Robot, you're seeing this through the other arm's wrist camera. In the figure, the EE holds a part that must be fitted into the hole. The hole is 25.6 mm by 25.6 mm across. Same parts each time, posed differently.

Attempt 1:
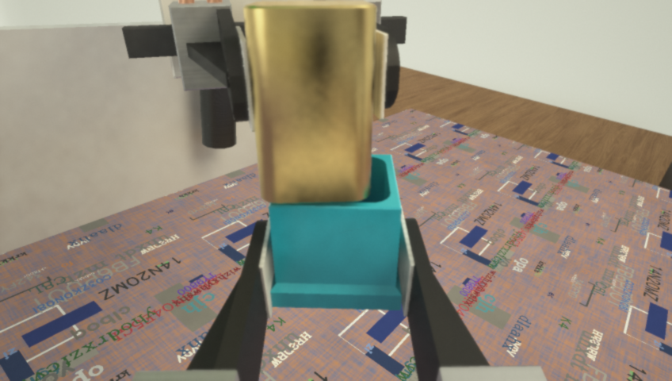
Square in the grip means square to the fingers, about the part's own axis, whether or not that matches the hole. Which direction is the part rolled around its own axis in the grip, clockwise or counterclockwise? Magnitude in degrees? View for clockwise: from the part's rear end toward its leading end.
12° clockwise
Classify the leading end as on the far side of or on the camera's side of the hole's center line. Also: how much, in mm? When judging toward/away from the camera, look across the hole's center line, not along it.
2.9 mm to the camera's side
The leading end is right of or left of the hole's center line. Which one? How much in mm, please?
5.4 mm left
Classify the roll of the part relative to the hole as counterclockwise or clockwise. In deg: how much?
5° counterclockwise
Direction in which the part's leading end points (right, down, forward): [0.00, 0.90, 0.44]

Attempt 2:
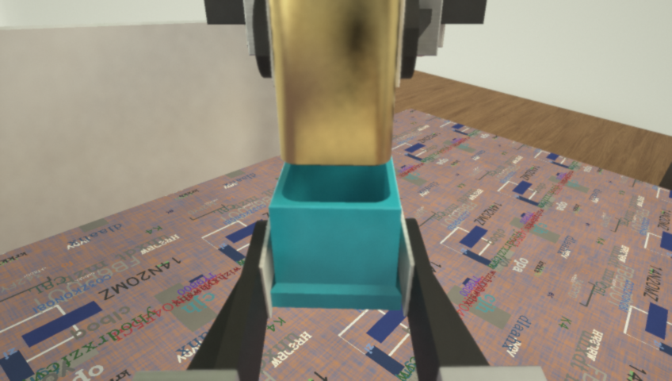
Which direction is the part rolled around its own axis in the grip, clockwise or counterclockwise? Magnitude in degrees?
0°
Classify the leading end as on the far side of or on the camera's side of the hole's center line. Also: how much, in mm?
0.0 mm
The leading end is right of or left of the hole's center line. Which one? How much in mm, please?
0.0 mm
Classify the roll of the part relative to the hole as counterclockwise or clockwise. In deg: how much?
0°
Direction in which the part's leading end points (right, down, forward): [0.01, 0.88, 0.48]
